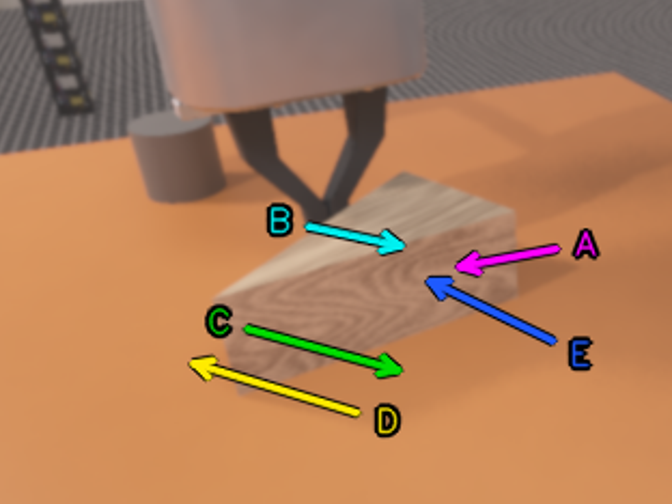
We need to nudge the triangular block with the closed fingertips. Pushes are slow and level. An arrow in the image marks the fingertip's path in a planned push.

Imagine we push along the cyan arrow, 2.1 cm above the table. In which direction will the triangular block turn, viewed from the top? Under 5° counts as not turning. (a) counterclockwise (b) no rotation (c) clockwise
c
